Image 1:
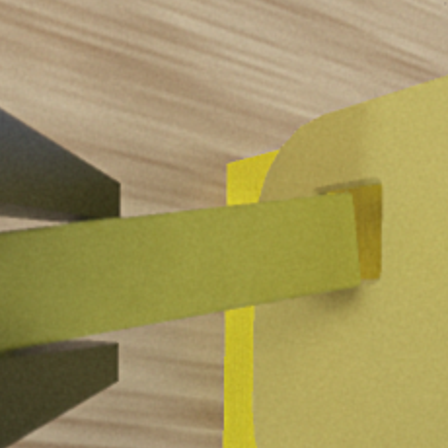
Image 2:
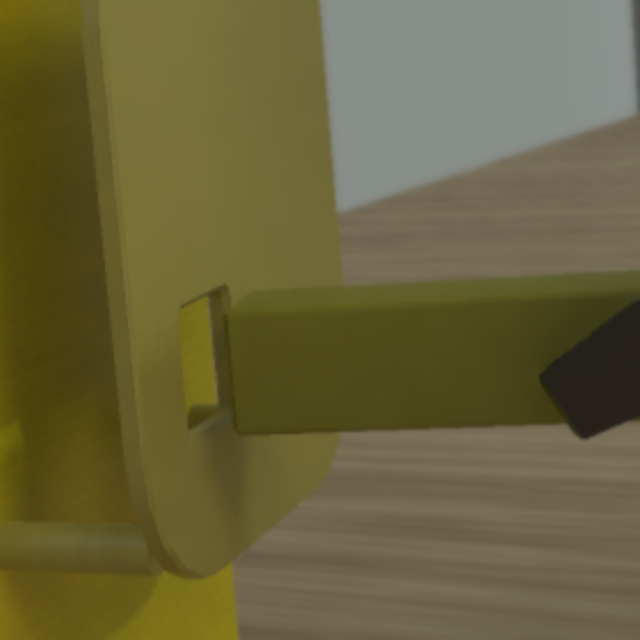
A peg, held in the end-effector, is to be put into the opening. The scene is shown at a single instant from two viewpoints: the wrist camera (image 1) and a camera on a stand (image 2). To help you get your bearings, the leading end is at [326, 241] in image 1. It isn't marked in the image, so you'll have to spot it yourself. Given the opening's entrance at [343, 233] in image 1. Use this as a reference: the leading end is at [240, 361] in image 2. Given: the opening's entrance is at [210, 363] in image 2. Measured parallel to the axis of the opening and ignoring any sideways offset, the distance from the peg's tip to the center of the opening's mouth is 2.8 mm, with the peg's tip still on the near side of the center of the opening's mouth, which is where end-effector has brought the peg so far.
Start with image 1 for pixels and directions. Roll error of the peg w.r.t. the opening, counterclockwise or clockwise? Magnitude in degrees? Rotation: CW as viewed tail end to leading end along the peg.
0 deg
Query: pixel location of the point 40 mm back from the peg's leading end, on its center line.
[59, 280]
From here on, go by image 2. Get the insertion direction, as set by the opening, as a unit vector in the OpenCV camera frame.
[-0.92, 0.02, 0.39]
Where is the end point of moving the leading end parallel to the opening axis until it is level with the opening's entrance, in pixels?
[214, 362]
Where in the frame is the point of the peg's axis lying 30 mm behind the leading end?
[542, 348]
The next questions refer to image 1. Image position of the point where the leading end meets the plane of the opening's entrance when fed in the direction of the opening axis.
[342, 241]
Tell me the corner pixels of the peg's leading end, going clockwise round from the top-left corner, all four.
[296, 204], [352, 196], [361, 281], [304, 281]
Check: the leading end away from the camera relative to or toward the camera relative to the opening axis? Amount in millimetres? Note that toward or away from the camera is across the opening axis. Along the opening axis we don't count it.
0.0 mm
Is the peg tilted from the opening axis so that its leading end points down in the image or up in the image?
up
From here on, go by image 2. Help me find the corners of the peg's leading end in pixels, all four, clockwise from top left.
[222, 316], [246, 296], [256, 404], [233, 430]
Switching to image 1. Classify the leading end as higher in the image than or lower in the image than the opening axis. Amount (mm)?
lower, 1.2 mm
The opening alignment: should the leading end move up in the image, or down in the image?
up
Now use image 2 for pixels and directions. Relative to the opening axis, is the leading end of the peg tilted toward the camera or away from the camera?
toward
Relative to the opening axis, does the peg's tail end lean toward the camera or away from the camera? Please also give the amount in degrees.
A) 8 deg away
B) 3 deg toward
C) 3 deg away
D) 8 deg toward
A
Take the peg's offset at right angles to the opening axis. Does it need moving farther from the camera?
No.
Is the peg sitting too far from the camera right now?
Yes
